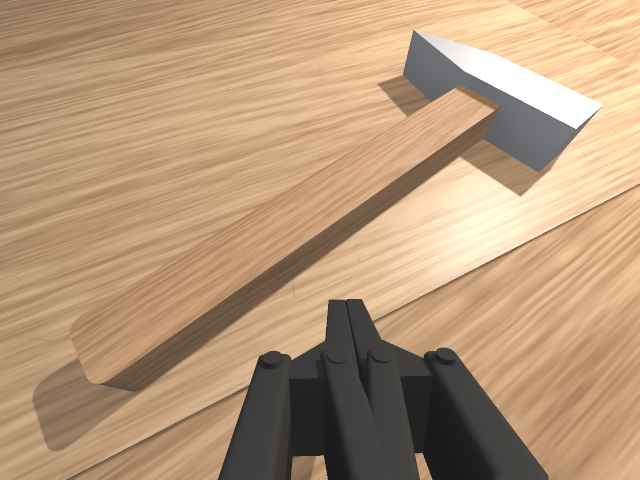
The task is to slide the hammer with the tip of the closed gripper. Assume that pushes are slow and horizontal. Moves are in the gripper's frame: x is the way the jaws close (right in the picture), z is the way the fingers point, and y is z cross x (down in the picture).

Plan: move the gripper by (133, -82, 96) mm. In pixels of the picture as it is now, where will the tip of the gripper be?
(563, 104)

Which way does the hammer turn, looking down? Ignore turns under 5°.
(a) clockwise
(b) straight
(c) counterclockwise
c

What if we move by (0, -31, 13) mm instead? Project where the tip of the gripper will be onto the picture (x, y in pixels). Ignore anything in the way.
(342, 234)

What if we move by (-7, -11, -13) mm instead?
(324, 323)

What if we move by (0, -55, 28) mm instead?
(340, 163)

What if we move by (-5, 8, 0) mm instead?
(330, 348)

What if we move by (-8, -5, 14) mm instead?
(321, 298)

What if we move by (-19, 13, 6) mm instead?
(292, 351)

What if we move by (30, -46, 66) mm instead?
(391, 175)
